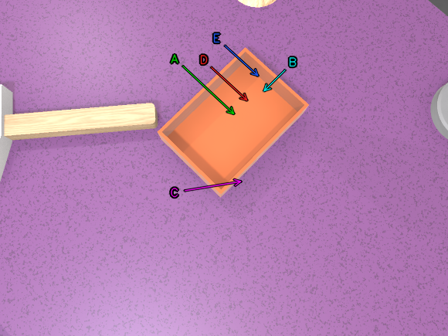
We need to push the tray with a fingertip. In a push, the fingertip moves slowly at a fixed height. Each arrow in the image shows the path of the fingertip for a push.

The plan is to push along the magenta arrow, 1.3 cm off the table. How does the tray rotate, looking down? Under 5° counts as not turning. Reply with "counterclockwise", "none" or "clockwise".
counterclockwise
